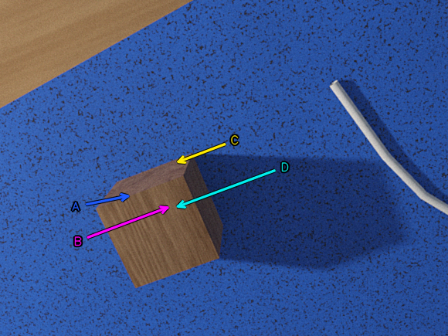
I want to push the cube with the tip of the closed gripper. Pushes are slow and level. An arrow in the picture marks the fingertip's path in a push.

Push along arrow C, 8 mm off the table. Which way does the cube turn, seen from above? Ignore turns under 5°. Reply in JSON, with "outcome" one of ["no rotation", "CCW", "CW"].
{"outcome": "CCW"}

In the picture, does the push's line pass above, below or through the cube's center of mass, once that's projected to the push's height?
Above it

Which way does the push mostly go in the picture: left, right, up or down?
left
